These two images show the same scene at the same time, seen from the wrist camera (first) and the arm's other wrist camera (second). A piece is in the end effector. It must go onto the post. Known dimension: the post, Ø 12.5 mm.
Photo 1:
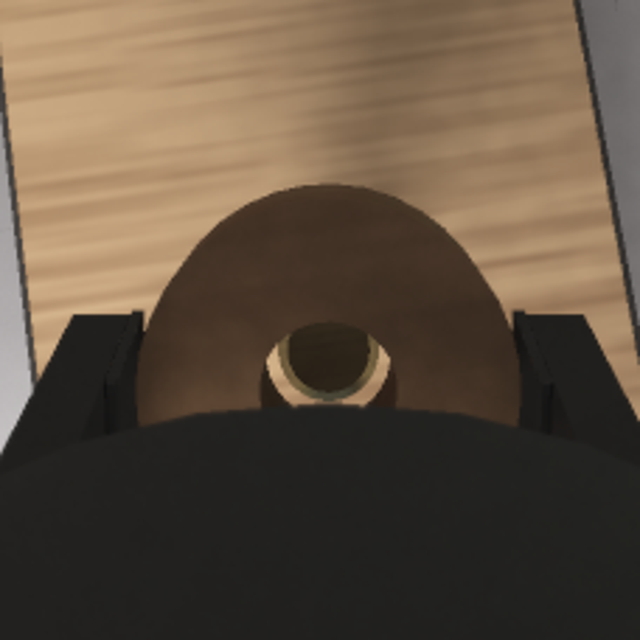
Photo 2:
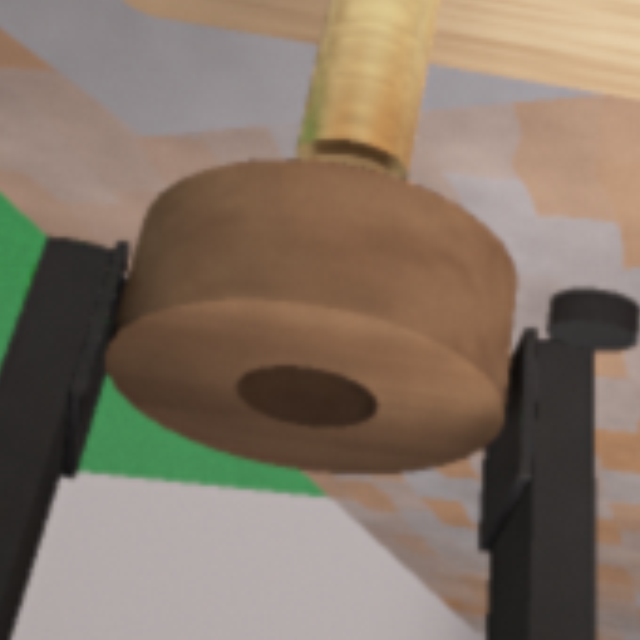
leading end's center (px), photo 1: (328, 355)
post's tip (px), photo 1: (328, 350)
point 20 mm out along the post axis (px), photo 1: (328, 362)
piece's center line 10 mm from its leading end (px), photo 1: (328, 377)
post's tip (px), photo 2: (349, 174)
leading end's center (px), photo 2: (331, 265)
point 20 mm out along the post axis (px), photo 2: (315, 349)
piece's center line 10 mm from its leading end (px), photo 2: (316, 350)
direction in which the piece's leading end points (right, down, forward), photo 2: [0.08, -0.84, 0.54]
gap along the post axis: 11 mm
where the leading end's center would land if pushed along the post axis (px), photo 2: (349, 175)
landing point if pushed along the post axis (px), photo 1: (328, 349)
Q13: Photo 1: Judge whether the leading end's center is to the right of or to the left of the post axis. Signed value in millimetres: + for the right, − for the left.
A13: 0
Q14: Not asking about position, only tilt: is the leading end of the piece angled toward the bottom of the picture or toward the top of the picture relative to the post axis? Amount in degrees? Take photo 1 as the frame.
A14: 9 degrees up
